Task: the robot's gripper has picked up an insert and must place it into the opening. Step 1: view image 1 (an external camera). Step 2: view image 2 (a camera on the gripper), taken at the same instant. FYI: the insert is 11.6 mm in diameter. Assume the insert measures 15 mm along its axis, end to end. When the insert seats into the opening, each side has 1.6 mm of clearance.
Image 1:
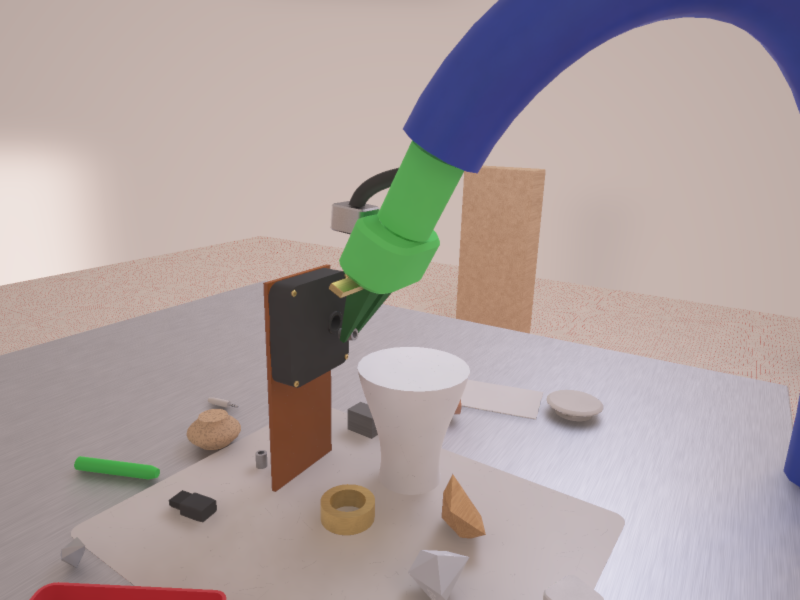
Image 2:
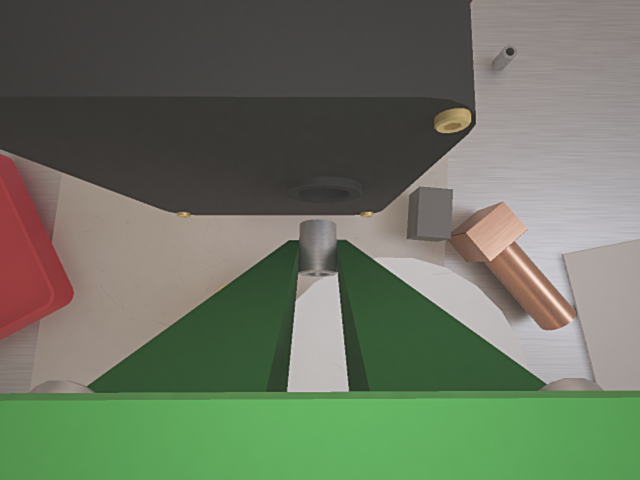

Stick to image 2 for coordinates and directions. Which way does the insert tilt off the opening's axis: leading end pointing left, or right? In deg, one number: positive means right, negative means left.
0
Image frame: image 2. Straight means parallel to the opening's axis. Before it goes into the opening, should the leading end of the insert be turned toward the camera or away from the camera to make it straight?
toward
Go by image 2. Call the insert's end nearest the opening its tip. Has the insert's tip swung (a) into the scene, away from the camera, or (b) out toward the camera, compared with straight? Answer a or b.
a
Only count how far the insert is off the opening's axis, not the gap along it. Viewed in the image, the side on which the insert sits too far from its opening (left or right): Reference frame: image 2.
Left
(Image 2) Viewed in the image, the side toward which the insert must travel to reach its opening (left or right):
Right
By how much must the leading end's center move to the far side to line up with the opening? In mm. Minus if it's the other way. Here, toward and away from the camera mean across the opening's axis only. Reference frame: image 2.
-8.9
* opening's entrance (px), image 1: (336, 322)
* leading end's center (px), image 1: (341, 333)
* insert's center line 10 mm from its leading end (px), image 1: (350, 334)
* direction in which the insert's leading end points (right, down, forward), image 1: [-0.85, 0.00, 0.53]
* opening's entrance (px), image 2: (323, 195)
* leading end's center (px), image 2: (318, 225)
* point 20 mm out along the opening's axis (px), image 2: (323, 265)
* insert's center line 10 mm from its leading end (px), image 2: (317, 256)
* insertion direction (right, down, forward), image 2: [0.00, -1.00, 0.09]
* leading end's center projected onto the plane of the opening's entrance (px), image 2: (318, 202)
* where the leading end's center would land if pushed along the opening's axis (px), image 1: (335, 332)
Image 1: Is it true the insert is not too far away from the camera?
No
